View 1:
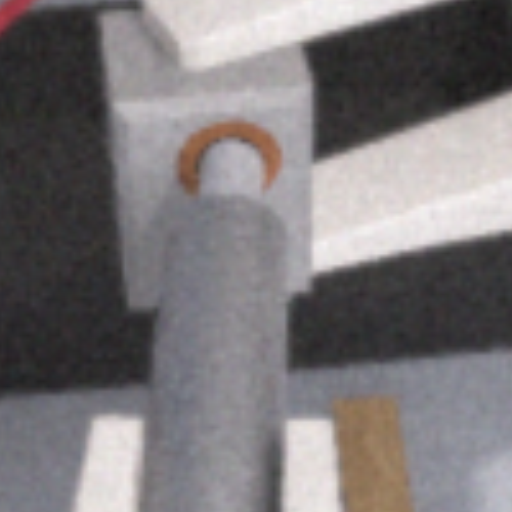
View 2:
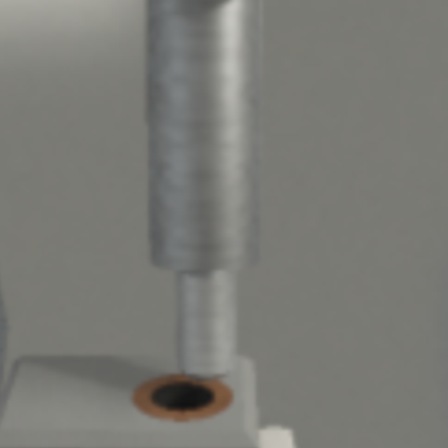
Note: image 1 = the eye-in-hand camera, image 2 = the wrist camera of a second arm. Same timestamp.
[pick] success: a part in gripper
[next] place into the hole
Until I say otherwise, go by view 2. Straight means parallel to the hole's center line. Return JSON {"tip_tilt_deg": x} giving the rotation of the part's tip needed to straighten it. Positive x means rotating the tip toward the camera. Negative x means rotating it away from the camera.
{"tip_tilt_deg": -9.9}

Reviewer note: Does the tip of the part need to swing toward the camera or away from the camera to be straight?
The tip needs to swing 9.9° away from the camera.

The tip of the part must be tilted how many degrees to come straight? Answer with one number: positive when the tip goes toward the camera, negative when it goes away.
-9.9°

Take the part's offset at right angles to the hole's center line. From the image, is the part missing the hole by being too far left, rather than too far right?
No
